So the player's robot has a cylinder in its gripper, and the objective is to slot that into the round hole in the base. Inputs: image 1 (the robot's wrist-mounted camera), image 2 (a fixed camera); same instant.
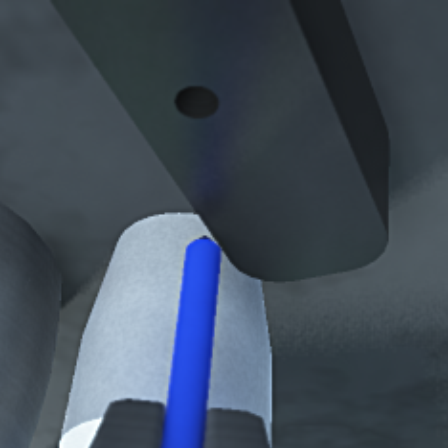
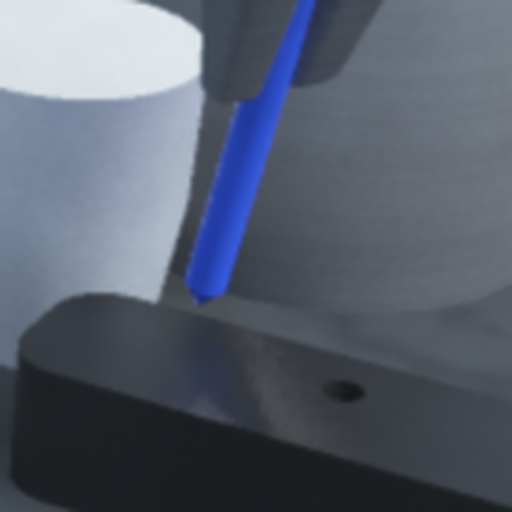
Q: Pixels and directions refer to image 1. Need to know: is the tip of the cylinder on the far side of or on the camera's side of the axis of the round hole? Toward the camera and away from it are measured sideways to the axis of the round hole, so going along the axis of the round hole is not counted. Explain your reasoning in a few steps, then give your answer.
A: Image 1: tip at (204, 238), round hole at (196, 102)
Image 2: tip at (199, 302), round hole at (343, 391)
Let g be the gap along the axis, d the offset away from image 1's camera, and s the offset to the right in image 1
s ≈ 2.9 mm
In image 1 it looks 17.6 mm out along the axis: 0.73 g + 0.69 d - 0.01 s = 17.6
In image 2 it looks -18.9 mm across the axis (right is positive): -0.7 d - 0.72 s = -18.9
Solving: g = 1.4 mm, d = 24.0 mm
=> Far side
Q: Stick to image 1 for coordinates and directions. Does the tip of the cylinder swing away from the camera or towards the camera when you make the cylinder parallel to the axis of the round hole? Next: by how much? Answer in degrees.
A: Towards, 13°
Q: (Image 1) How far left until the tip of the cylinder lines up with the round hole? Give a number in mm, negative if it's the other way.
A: 2.9
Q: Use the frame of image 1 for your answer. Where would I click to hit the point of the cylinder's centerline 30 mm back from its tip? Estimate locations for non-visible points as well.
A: (187, 403)
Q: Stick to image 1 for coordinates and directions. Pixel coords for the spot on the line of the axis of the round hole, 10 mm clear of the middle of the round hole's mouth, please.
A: (189, 171)
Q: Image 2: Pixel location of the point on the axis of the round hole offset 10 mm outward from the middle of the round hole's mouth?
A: (354, 314)
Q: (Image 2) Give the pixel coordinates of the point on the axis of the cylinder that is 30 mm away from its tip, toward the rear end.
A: (261, 97)
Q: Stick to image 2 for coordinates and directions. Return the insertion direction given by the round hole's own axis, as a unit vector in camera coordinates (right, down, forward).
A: [-0.05, 0.81, 0.58]
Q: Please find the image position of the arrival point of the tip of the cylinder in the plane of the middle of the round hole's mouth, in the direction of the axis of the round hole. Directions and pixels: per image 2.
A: (198, 312)
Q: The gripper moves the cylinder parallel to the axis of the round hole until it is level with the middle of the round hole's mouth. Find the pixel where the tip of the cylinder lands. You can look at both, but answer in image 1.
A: (205, 230)
